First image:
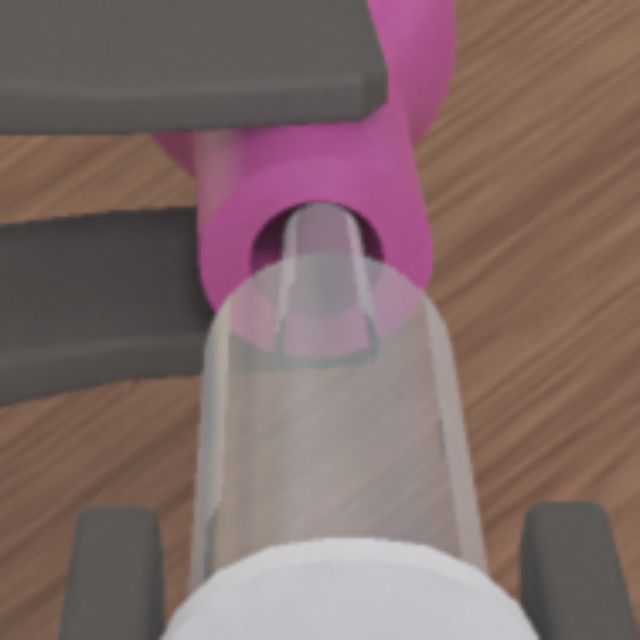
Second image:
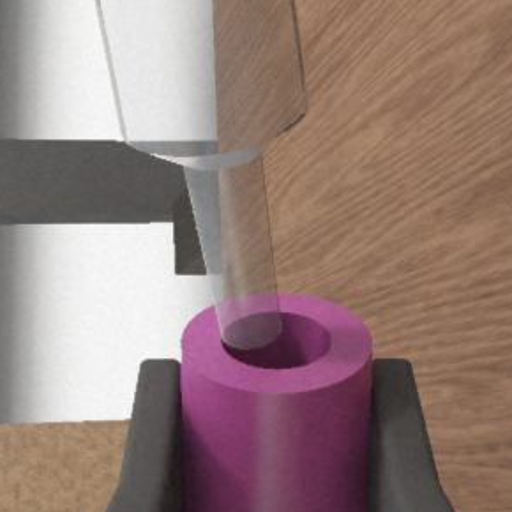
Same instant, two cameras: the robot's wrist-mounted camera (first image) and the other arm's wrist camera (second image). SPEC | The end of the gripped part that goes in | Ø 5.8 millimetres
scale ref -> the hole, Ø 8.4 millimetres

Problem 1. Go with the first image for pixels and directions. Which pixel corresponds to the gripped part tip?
[322, 237]

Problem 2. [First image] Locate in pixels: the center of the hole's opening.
[316, 259]

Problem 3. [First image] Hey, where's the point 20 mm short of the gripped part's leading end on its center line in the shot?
[328, 382]

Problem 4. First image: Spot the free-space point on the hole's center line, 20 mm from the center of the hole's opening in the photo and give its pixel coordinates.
[342, 451]

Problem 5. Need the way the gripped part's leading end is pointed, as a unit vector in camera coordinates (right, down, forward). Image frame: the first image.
[0.02, -0.25, 0.97]

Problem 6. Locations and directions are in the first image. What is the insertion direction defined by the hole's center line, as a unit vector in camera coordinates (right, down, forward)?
[-0.03, -0.38, 0.92]

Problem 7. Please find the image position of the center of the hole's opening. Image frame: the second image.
[276, 339]

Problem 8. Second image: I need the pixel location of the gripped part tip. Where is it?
[251, 331]

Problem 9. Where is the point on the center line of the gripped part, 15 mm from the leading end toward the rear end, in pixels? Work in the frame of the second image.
[221, 154]

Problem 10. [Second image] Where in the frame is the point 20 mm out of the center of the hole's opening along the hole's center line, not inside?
[277, 91]

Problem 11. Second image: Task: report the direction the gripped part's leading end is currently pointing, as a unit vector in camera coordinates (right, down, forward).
[0.14, 0.93, 0.34]

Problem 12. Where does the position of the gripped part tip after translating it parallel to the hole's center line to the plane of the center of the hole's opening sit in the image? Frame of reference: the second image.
[251, 337]

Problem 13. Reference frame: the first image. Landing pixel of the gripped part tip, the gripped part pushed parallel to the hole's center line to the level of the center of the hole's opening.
[321, 233]

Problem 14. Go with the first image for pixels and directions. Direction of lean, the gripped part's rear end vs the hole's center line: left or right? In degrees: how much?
2° left

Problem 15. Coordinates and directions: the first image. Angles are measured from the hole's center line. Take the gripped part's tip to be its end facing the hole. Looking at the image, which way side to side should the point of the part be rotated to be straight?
Left

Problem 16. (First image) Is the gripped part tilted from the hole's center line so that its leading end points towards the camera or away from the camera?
Away

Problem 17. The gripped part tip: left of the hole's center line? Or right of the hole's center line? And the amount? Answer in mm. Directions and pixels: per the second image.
1.9 mm left

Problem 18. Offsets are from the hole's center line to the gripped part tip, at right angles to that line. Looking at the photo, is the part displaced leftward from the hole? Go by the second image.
Yes
